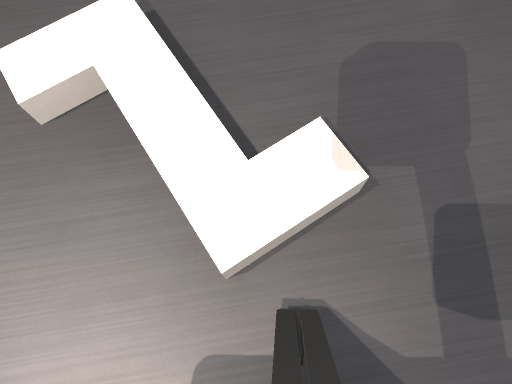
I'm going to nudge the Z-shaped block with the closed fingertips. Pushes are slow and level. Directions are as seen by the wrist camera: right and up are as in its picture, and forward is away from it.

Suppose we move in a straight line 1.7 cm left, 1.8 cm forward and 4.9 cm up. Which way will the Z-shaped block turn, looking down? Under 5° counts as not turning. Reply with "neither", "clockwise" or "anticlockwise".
anticlockwise
